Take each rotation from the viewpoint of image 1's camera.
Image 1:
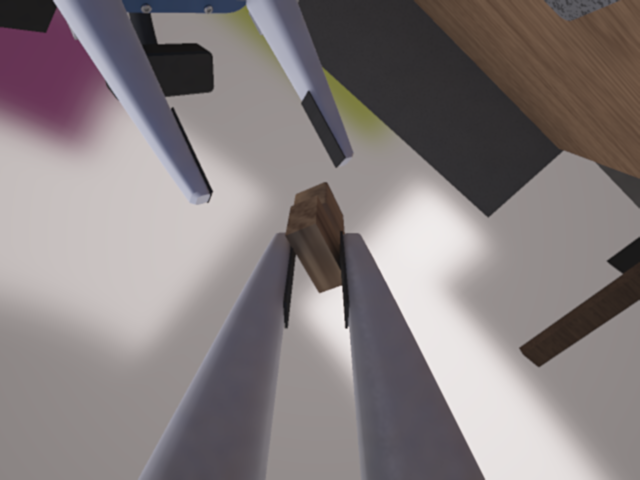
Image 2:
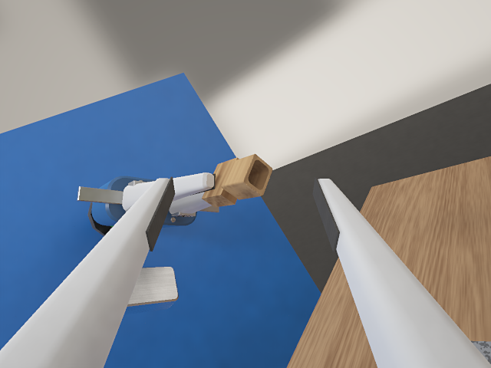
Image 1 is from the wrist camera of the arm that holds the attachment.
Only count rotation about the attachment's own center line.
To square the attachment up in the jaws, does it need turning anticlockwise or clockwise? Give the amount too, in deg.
25° clockwise
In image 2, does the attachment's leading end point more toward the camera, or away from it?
Toward
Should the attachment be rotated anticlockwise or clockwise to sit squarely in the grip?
Clockwise
